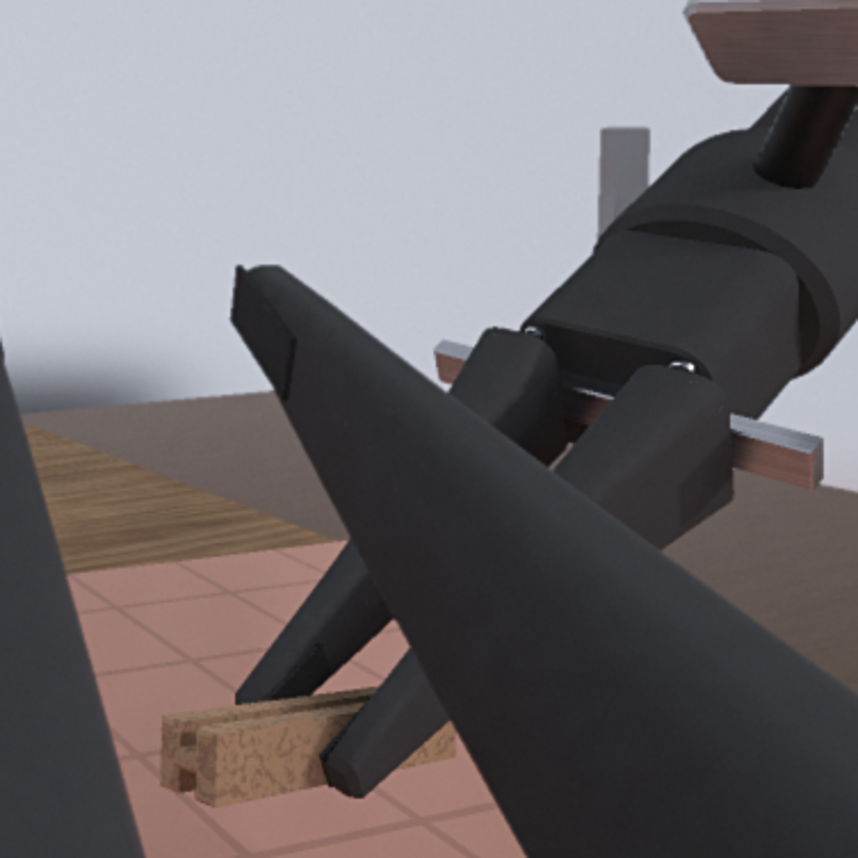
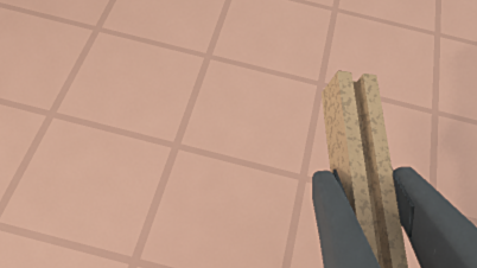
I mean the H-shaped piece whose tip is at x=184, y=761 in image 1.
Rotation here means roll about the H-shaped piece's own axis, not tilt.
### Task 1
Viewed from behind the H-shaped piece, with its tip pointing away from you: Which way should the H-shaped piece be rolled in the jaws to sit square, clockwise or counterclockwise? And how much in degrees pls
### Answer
counterclockwise, 15.5°
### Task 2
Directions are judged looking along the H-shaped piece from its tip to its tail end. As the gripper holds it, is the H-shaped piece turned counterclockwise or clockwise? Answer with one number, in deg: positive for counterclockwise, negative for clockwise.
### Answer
15.5
